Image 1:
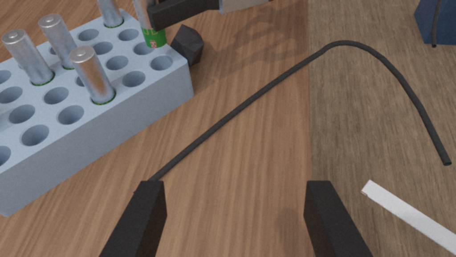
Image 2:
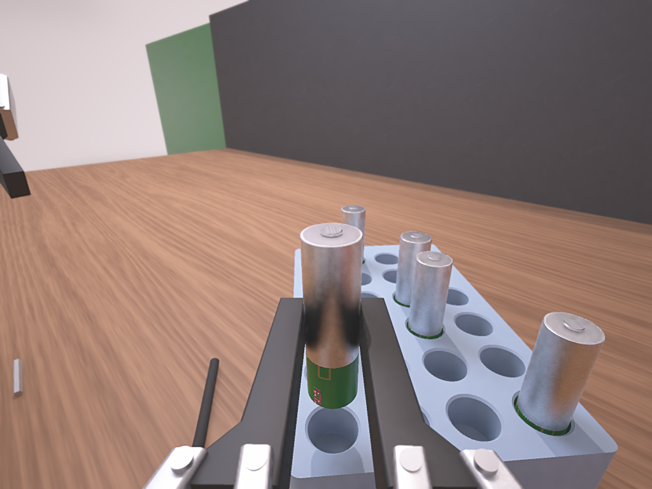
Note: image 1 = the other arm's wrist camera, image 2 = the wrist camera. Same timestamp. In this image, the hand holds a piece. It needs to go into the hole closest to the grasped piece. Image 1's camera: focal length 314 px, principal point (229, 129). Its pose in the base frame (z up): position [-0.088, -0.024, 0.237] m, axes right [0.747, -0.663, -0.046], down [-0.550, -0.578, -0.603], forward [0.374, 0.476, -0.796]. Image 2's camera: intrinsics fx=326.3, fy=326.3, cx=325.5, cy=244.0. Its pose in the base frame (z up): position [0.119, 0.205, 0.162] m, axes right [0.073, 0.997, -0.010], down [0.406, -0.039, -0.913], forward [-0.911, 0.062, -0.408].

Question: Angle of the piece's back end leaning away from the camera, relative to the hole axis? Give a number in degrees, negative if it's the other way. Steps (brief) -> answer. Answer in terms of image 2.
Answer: Bottom at (332, 388)
50 mm back along its center line: (331, 285)
If it were straight, that would be at (332, 285)
The difference has a component of 0.1 px away from the camera
At about 1.46 px/mm, that's 0.1 / 1.46 = 0.1 mm
Its back end leans asin(0.1 / 50) = 0° that way
Answer: 0

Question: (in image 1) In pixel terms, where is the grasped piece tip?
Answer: (156, 41)

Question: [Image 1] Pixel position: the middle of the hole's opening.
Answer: (161, 62)

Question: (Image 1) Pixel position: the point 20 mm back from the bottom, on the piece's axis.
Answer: (151, 23)

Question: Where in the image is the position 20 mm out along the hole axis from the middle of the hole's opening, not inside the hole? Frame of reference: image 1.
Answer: (156, 46)

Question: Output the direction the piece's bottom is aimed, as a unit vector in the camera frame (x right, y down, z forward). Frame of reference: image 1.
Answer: [0.04, 0.60, 0.80]

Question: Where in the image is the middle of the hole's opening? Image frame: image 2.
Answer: (332, 426)

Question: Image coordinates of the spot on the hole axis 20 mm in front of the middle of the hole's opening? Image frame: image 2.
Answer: (332, 394)

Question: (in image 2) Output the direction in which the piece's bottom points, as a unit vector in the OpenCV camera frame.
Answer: [0.01, 0.91, 0.41]

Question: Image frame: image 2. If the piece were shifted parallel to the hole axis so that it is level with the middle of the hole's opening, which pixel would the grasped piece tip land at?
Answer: (332, 428)

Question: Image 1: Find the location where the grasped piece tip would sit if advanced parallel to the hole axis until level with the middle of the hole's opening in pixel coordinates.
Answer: (162, 61)
